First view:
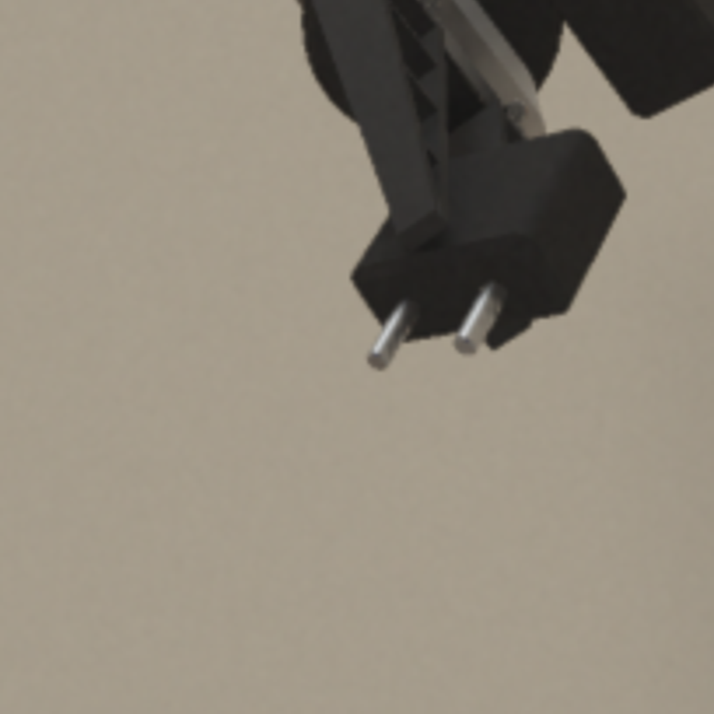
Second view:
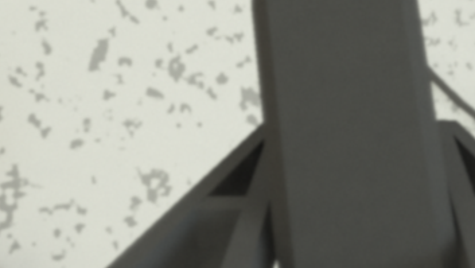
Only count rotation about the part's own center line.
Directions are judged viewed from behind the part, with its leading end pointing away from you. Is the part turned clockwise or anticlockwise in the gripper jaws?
anticlockwise

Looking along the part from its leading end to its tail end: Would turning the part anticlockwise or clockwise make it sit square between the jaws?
anticlockwise
